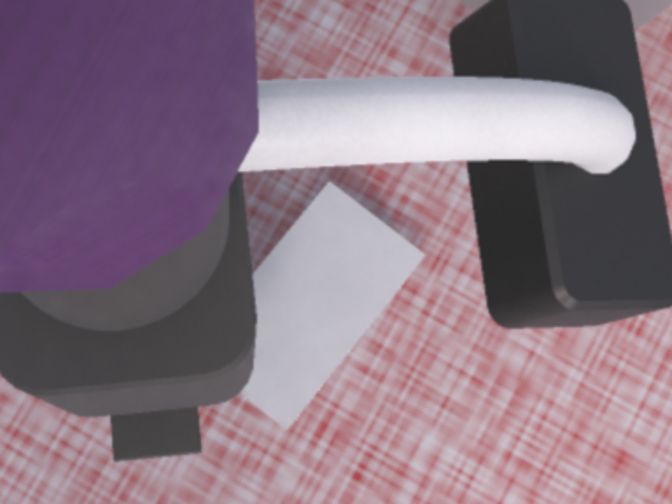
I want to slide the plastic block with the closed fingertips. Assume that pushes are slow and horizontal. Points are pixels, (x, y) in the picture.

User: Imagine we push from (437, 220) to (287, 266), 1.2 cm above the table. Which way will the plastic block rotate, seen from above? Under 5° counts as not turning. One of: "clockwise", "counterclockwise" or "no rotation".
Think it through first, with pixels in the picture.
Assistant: In the picture, it goes mostly left.
The center of mass is at (307, 307).
The push's line passes above the center of mass.
Pushing left, above the center of mass, turns it counterclockwise.
Answer: counterclockwise
